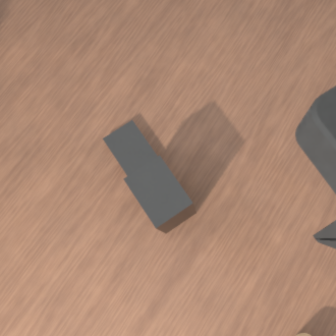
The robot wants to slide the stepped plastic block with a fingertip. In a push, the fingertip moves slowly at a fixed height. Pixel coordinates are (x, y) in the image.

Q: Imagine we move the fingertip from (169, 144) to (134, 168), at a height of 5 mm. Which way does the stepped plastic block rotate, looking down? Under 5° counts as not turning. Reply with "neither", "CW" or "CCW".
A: CCW
